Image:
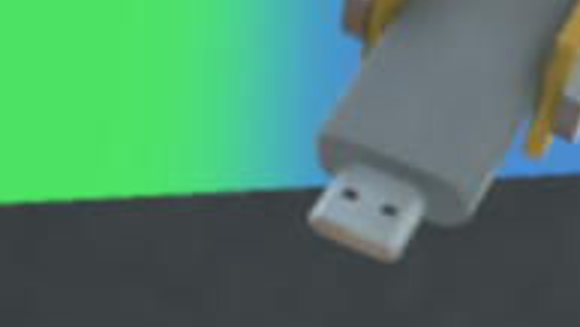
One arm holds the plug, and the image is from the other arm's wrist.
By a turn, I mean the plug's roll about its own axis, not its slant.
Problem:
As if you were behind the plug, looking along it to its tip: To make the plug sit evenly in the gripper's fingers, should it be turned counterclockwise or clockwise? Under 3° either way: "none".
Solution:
Counterclockwise
